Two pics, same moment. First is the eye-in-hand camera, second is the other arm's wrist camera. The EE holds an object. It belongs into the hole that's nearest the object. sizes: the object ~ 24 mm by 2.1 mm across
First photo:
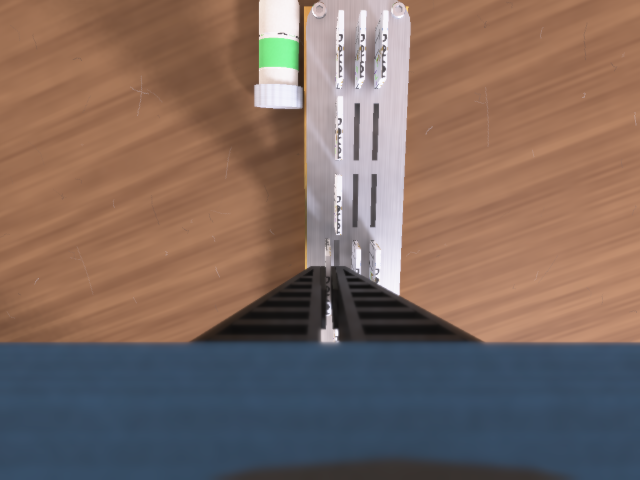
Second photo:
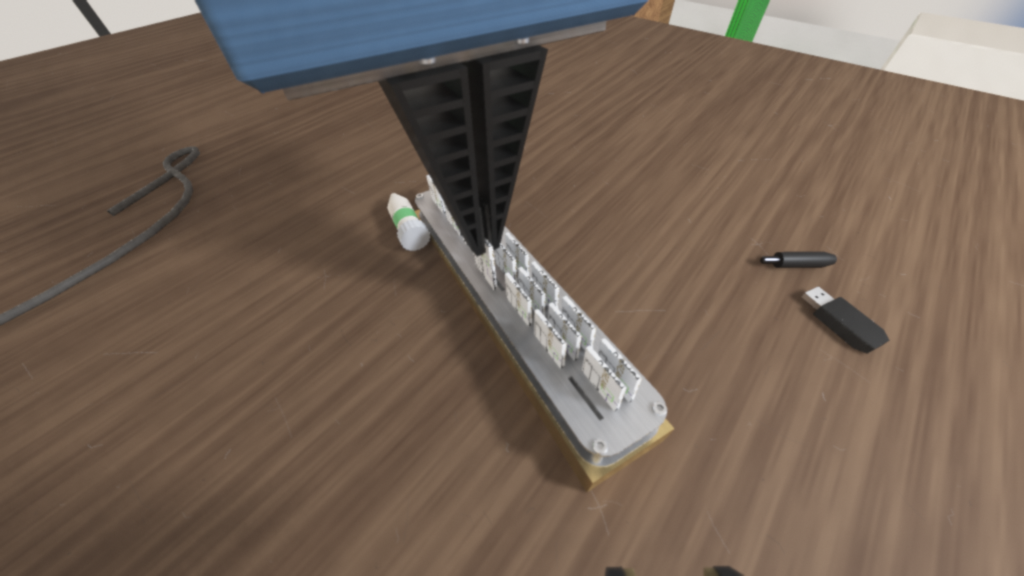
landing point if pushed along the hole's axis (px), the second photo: (486, 279)

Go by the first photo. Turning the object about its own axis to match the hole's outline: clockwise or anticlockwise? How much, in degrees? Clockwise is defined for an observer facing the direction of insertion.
0.1° clockwise

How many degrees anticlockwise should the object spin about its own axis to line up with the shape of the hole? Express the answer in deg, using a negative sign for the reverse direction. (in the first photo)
-0.1
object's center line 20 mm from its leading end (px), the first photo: (327, 276)
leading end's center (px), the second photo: (486, 276)

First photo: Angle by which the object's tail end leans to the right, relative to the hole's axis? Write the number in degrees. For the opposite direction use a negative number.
-0.1
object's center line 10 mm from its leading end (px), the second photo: (484, 264)
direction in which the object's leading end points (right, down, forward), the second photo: [0.05, 0.66, 0.75]
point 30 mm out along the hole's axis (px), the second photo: (489, 238)

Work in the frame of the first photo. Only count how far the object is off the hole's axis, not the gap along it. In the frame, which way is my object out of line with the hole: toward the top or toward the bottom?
top
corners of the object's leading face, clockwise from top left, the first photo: (325, 238), (329, 238), (329, 288), (324, 288)
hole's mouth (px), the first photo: (336, 265)
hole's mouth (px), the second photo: (494, 278)
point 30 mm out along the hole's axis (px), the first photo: (339, 284)
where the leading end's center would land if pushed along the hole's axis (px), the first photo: (327, 262)
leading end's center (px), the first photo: (327, 264)

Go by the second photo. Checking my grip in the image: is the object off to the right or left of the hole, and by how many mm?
Left, 4.6 mm

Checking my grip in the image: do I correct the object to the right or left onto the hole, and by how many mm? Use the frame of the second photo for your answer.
Right, 4.6 mm
